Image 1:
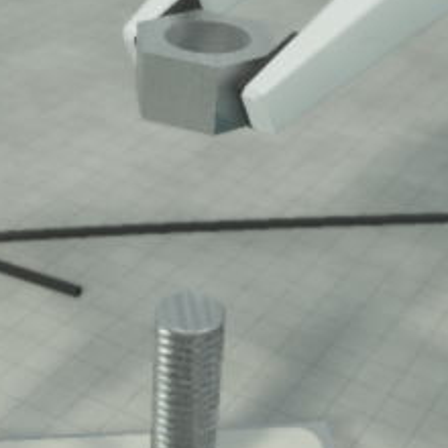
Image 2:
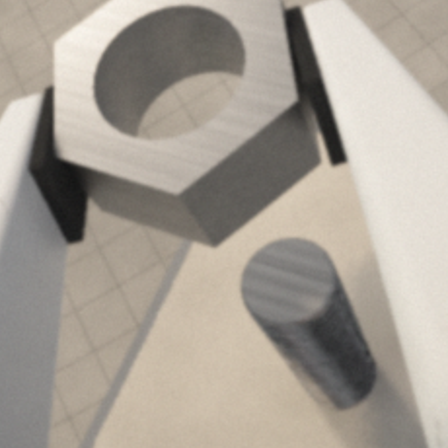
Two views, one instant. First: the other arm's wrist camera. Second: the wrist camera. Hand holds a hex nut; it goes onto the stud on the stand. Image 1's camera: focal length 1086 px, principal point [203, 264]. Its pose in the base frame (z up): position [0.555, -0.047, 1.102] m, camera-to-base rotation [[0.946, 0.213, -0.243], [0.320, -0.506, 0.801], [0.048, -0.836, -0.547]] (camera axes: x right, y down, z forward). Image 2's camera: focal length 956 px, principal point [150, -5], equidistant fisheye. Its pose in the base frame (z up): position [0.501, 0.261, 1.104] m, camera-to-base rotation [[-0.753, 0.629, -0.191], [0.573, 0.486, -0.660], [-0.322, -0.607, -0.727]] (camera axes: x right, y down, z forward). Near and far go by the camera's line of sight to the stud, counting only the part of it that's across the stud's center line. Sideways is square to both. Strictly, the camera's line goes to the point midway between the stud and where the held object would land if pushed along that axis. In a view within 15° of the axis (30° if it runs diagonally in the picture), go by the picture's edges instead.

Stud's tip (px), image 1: [190, 310]
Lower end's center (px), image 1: [203, 103]
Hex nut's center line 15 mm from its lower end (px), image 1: [207, 44]
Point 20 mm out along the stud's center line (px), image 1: [193, 249]
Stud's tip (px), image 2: [286, 280]
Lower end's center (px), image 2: [204, 133]
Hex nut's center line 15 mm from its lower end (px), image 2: [172, 77]
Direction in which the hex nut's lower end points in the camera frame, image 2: [0.32, 0.60, 0.73]
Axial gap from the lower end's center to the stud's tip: 61.6 mm
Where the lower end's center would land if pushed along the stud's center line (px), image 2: [290, 285]
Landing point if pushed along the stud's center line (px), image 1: [192, 308]
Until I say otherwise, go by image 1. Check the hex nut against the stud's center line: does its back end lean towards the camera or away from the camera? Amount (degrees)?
0°
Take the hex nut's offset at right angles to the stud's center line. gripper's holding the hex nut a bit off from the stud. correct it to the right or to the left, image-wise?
to the left
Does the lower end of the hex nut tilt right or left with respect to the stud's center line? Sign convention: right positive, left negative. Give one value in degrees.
0
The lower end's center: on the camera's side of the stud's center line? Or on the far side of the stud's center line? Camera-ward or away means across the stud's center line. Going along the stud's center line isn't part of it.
Far side
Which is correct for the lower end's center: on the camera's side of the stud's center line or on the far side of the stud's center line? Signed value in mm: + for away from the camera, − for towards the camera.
1.3
